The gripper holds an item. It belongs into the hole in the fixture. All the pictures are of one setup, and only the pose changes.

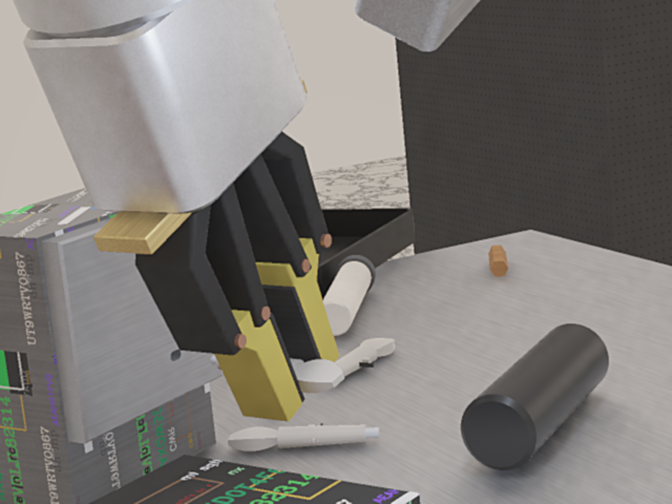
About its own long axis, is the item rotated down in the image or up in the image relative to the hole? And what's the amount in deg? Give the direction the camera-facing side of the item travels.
down, 15.7°
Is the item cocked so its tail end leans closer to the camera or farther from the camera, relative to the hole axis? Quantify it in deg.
closer, 6.0°
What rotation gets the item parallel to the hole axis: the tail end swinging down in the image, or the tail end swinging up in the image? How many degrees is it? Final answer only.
up, 2.9°
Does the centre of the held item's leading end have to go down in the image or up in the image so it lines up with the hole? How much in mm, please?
down, 0.2 mm
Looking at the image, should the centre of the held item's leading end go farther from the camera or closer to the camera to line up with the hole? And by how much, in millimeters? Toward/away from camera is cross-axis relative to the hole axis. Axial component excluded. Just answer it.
farther, 4.0 mm
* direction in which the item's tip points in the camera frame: [-0.76, -0.08, 0.64]
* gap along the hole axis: 21.3 mm

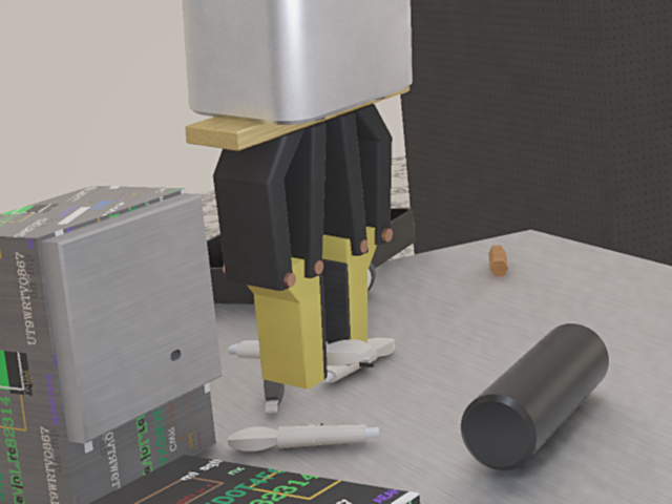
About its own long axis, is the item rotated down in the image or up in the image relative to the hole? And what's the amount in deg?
down, 2.0°
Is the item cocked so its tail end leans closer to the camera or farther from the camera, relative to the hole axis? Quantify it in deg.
closer, 1.1°
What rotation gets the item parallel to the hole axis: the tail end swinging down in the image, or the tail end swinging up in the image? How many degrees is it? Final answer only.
down, 2.9°
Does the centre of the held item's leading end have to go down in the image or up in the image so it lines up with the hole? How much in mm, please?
down, 4.2 mm
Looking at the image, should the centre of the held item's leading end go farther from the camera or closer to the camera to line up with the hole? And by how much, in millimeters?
farther, 3.6 mm
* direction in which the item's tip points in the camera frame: [-0.82, 0.01, 0.57]
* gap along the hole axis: 28.3 mm

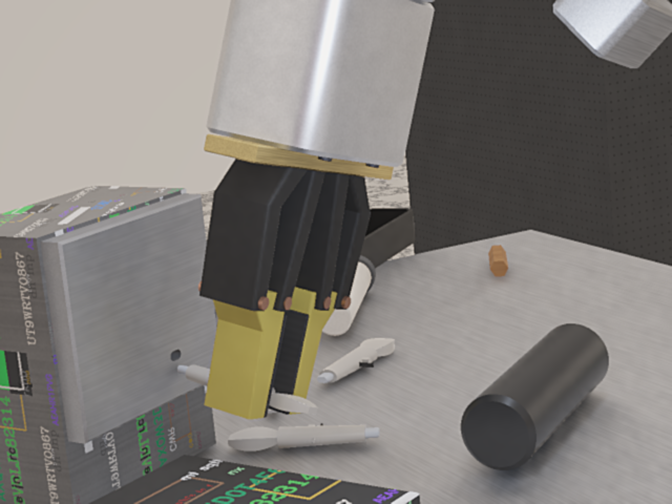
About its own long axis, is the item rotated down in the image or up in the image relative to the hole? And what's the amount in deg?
up, 22.0°
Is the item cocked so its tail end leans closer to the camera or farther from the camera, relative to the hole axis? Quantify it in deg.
farther, 4.8°
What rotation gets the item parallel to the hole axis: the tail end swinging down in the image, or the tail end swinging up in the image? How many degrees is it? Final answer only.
up, 9.5°
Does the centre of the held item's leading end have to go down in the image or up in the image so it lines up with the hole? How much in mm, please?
up, 4.9 mm
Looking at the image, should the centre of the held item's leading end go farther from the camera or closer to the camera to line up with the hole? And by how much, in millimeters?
closer, 3.3 mm
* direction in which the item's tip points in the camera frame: [-0.85, -0.22, 0.49]
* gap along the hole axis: 0.5 mm

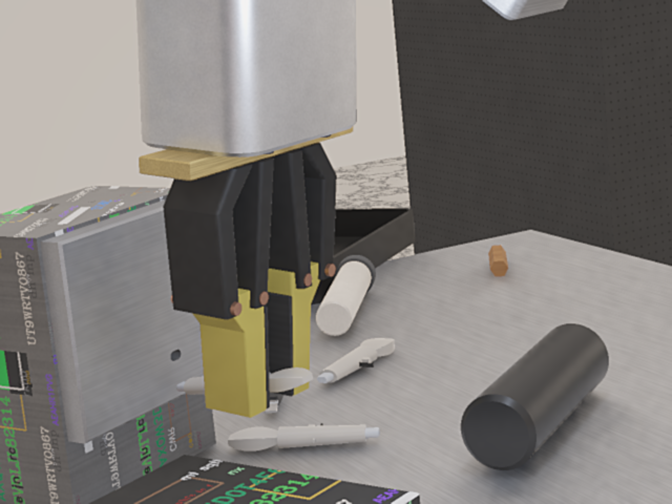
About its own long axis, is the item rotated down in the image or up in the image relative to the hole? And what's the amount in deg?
up, 1.1°
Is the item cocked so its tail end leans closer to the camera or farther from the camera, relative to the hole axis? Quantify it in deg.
closer, 2.5°
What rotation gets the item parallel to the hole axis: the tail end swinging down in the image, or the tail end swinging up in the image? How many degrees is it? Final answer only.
down, 7.8°
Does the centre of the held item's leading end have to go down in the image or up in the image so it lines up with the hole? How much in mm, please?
up, 11.4 mm
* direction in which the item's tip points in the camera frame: [-0.81, 0.10, 0.57]
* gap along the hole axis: 3.0 mm
